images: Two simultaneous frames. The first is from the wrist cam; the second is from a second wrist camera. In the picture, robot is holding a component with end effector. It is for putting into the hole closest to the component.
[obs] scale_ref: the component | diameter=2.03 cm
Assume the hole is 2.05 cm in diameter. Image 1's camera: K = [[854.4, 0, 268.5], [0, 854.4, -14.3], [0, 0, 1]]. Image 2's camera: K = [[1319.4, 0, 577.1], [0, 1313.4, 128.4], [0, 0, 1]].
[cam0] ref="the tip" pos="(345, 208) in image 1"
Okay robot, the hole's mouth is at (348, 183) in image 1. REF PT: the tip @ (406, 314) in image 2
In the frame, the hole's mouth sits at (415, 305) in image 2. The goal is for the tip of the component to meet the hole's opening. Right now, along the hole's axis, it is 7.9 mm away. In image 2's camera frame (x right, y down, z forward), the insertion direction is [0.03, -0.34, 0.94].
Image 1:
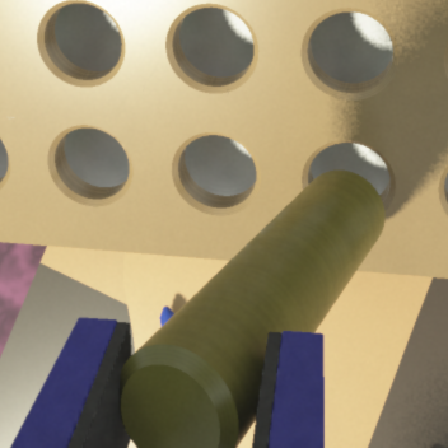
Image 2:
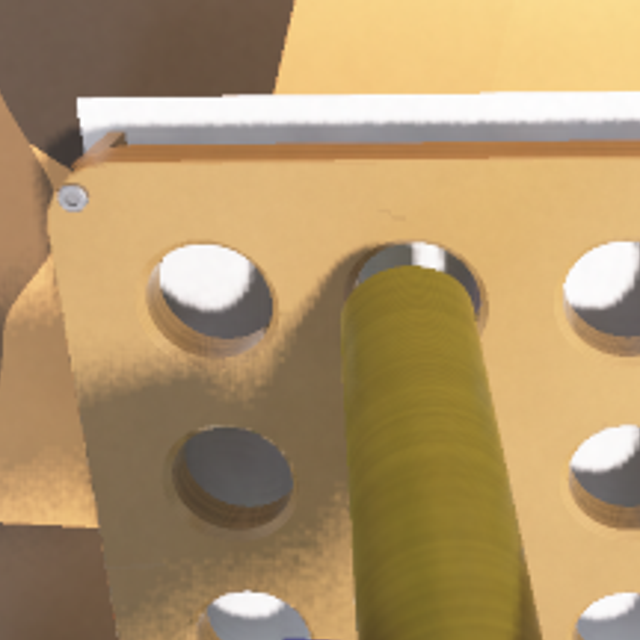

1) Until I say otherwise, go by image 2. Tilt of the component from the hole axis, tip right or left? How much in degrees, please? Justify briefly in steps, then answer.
Tip at (406, 314)
50 mm back along its center line: (438, 553)
If it were straight, that would be at (341, 513)
The difference has a component of 105.7 px right
At about 8.43 px/mm, that's 105.7 / 8.43 = 12.5 mm
Its rear end leans asin(12.5 / 50) = 14° that way, so its tip points left
Answer: Left, 14°

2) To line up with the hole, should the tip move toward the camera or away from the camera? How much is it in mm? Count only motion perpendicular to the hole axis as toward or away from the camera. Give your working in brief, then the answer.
Image 2: tip at (406, 314), hole at (415, 305)
Image 1: tip at (345, 208), hole at (348, 183)
Let g be the gap along the axis, d the offset away from image 2's camera, and s the offset to the right in image 2
s ≈ -0.9 mm
In image 2 it looks 1.7 mm out along the axis: 0.48 g + 0.88 d = 1.7
In image 1 it looks 6.0 mm out along the axis: 0.47 g - 0.86 d - 0.19 s = 6.0
Solving: g = 8.0 mm, d = -2.4 mm
Answer: Away, 2.4 mm

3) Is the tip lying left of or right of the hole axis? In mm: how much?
Left, 0.9 mm

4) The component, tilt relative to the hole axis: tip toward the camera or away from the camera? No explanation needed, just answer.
Toward

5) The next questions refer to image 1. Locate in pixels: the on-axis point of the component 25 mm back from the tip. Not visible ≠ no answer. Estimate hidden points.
(311, 249)

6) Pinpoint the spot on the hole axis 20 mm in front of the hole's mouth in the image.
(341, 225)

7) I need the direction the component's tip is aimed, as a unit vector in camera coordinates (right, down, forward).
[0.37, -0.11, 0.92]

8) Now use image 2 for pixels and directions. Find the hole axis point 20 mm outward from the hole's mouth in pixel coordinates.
(395, 368)

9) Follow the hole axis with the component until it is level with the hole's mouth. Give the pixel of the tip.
(414, 290)

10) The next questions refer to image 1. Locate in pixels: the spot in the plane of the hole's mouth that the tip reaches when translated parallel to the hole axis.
(348, 192)

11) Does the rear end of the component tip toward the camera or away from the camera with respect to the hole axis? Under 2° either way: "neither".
Toward
